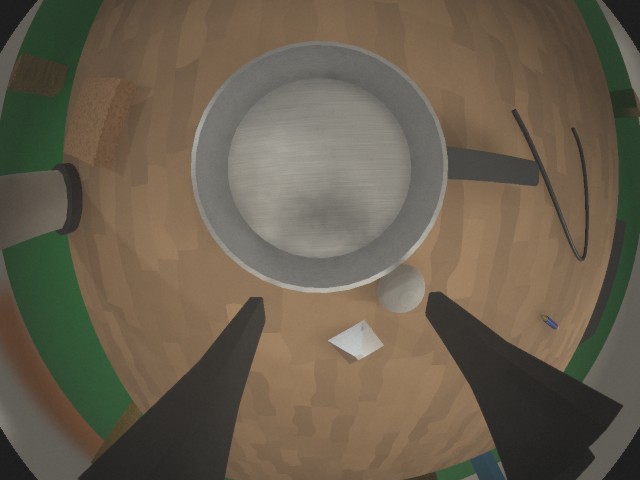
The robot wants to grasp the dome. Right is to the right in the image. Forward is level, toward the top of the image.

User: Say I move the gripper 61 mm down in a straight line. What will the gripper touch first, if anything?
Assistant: The pan
